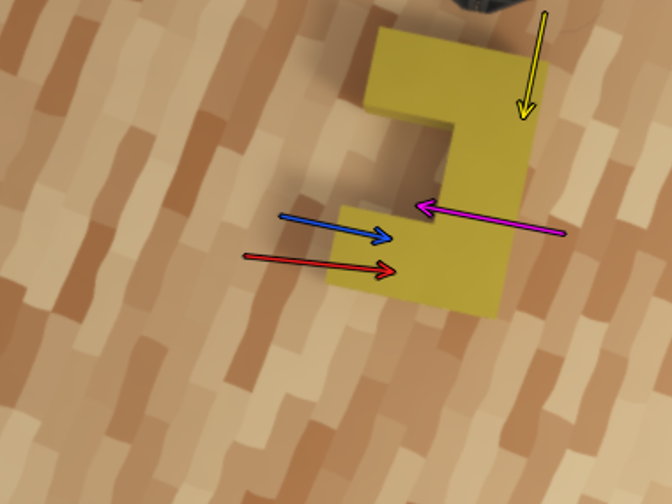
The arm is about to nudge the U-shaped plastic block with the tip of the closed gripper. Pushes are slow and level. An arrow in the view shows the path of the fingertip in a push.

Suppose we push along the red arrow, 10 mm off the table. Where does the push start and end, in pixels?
From [245, 256] to [392, 271]

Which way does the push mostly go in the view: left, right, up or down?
right

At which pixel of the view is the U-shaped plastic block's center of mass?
[447, 177]

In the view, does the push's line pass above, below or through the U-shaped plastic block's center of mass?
Below it

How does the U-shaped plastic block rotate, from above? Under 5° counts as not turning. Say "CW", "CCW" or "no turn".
CCW
